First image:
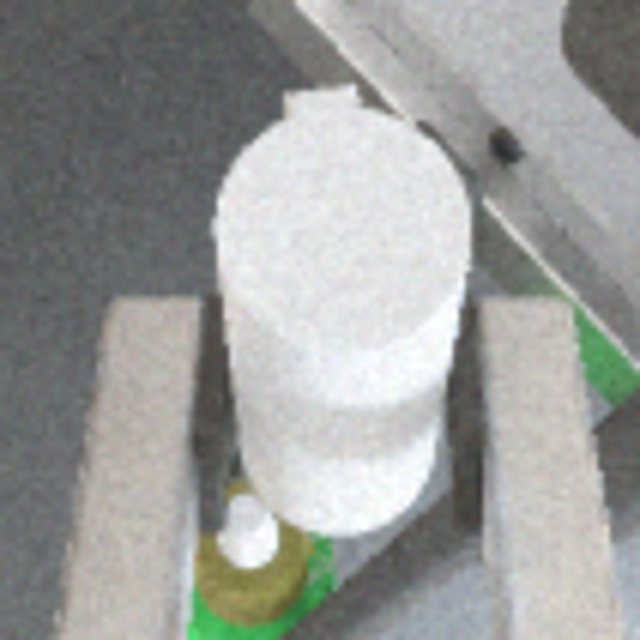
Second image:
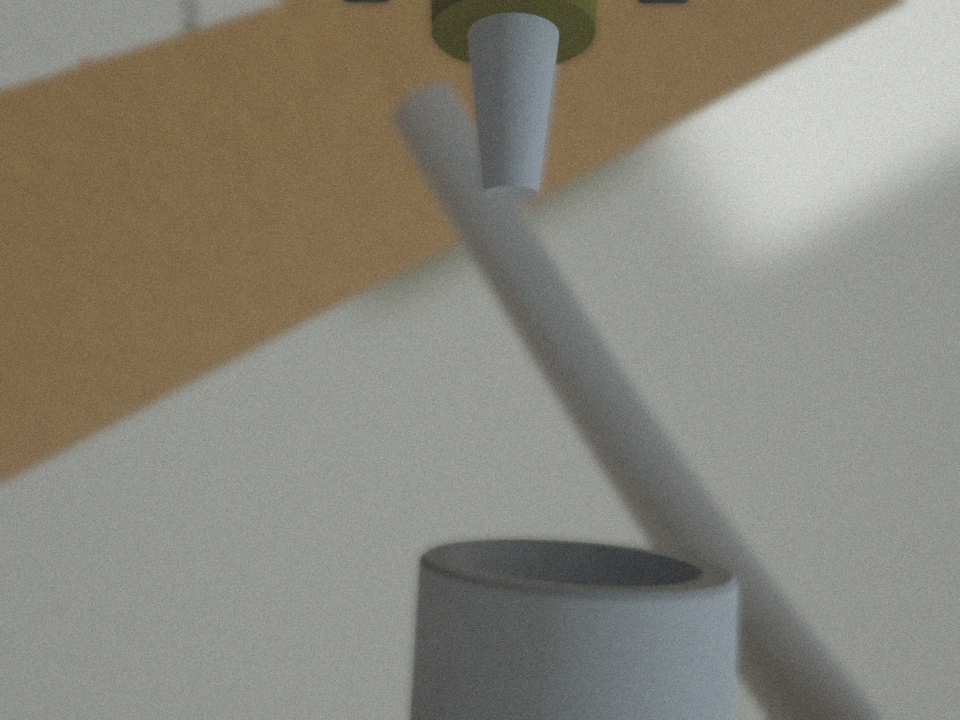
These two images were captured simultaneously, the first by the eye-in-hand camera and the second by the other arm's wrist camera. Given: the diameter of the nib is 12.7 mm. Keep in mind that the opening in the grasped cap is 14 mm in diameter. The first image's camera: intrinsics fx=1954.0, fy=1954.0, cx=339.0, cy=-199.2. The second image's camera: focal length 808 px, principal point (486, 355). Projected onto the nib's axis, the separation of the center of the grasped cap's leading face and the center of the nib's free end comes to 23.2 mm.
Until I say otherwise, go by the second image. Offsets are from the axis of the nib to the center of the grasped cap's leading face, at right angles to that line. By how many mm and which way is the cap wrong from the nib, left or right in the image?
4.3 mm right
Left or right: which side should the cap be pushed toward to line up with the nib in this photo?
left
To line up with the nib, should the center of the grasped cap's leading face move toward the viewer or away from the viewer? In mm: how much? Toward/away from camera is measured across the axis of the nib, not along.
7.6 mm away
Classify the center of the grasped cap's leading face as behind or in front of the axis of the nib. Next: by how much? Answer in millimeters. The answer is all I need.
7.6 mm in front
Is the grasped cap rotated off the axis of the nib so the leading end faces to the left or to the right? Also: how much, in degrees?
2° right
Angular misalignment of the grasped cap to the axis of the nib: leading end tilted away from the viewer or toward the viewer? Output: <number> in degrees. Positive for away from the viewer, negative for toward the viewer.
+1
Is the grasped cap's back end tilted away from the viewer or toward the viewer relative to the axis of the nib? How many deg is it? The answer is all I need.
1° toward
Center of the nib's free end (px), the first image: (246, 512)
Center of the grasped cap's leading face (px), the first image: (337, 434)
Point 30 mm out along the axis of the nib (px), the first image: (241, 439)
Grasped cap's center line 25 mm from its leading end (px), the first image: (339, 345)
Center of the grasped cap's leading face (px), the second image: (575, 561)
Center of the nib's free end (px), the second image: (510, 193)
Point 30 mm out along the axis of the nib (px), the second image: (503, 643)
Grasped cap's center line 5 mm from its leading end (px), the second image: (571, 652)
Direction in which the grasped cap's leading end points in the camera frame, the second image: [0.05, -0.99, 0.09]
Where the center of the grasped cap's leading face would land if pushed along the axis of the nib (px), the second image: (578, 157)
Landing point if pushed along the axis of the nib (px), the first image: (331, 491)
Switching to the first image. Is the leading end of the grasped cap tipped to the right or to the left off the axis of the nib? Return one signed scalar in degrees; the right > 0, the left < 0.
+1
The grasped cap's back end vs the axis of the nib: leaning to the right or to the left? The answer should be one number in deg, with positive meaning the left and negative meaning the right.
+1
